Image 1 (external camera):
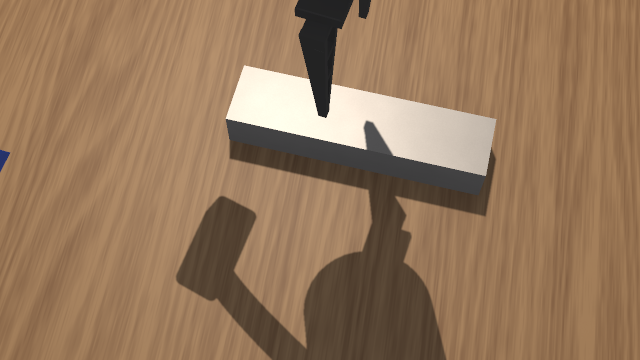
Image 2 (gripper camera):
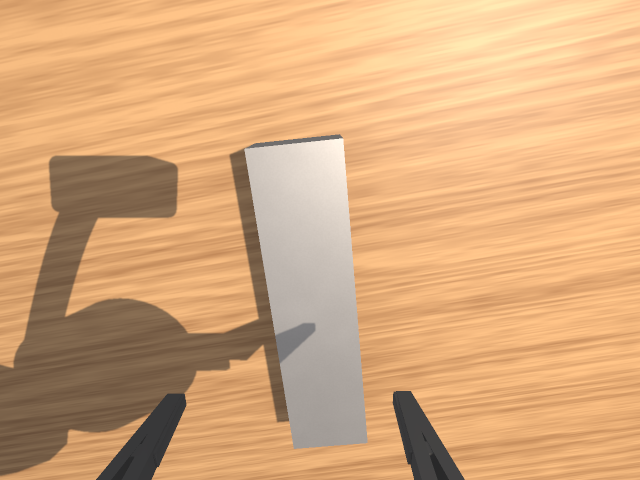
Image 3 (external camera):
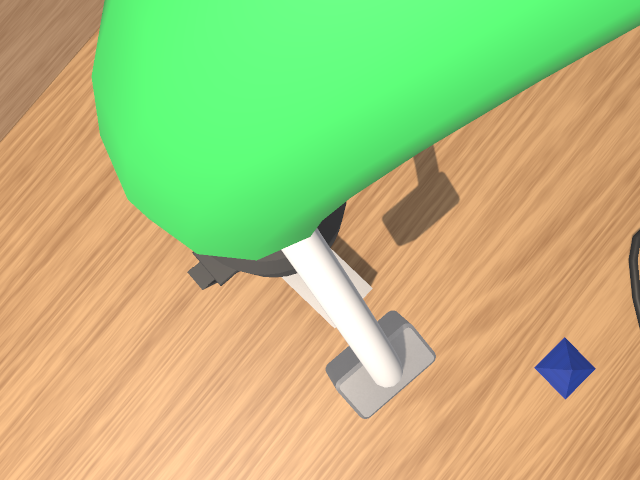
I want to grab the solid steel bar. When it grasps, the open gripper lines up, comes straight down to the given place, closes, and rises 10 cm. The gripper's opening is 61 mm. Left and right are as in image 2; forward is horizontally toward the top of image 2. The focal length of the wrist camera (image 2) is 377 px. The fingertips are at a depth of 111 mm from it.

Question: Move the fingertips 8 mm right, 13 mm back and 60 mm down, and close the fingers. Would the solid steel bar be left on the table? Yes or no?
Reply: Yes

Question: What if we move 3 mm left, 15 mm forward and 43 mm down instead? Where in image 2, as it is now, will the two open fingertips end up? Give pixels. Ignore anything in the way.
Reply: [210, 288] and [366, 286]

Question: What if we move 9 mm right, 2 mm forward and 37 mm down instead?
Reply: [240, 326] and [399, 324]

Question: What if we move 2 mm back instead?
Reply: [186, 405] and [392, 403]

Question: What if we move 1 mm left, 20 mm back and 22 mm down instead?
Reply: [210, 399] and [376, 397]

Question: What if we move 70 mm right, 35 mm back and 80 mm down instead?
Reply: [378, 342] and [494, 341]

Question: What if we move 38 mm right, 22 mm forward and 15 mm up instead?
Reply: [313, 369] and [571, 366]

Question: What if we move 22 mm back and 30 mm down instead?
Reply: [218, 388] and [375, 386]
